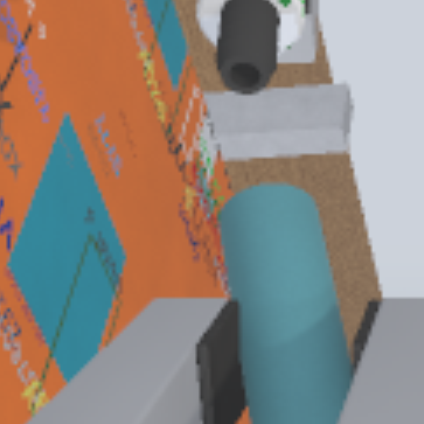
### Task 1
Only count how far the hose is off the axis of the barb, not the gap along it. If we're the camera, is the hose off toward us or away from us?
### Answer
away from us
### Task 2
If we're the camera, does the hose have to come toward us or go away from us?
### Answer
toward us
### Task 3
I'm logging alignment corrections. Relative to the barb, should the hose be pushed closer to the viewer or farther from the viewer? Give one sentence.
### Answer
It should be pushed closer to the viewer.
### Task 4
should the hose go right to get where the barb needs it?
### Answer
no
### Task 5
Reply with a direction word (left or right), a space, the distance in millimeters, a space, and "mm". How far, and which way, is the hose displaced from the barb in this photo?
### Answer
right 4.7 mm
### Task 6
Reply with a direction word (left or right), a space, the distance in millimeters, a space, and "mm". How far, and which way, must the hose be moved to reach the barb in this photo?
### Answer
left 4.7 mm
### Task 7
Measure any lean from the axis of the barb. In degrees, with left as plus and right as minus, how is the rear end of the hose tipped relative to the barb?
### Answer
-10.8°
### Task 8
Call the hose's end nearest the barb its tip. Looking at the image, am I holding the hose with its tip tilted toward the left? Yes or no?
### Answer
Yes
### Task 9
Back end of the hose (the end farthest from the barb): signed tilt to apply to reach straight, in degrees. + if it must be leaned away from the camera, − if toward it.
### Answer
-4.4°
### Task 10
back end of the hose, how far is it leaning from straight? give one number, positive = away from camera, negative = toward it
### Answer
+4.4°
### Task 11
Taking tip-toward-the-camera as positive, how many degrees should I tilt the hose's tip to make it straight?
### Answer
-4.4 degrees
